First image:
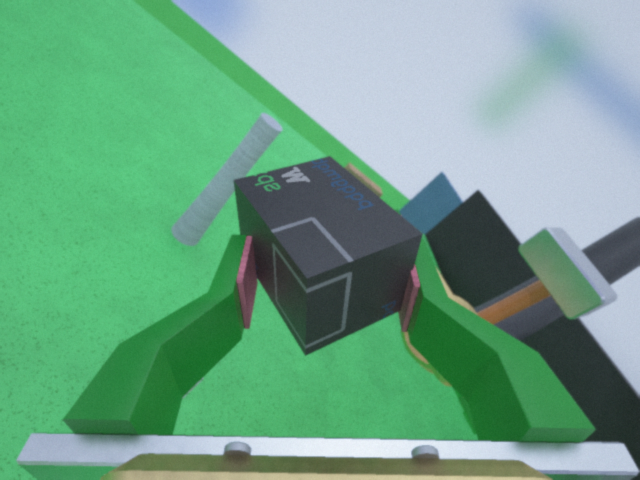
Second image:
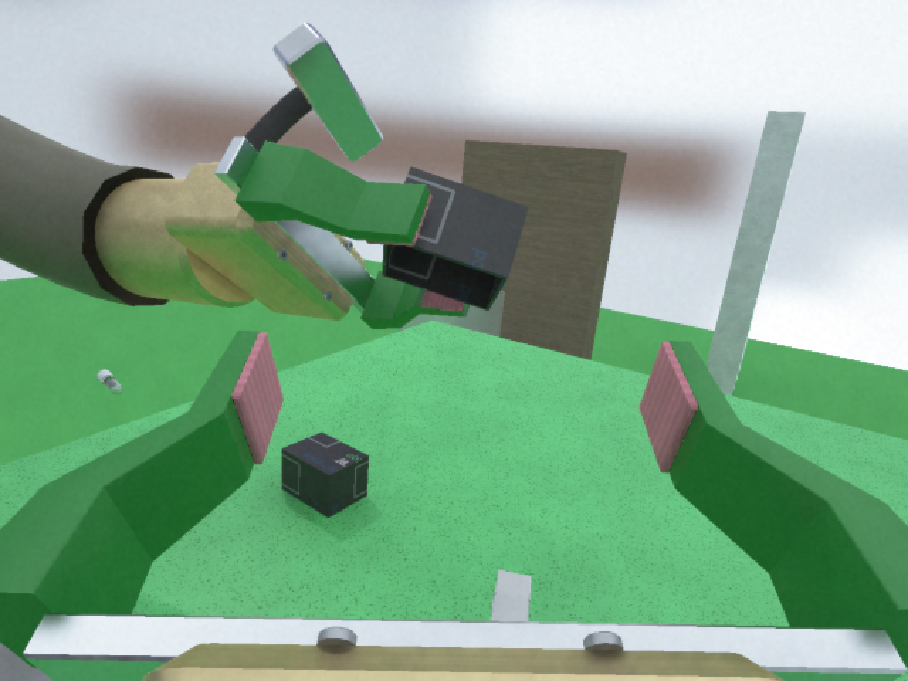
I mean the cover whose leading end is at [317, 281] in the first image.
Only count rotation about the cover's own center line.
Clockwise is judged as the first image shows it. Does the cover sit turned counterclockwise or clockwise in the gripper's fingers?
counterclockwise
